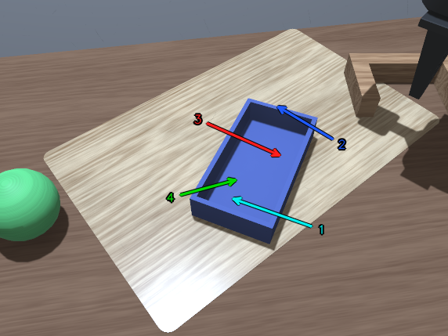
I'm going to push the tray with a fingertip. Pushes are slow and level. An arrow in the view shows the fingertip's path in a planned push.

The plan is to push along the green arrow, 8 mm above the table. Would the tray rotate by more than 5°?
Yes.
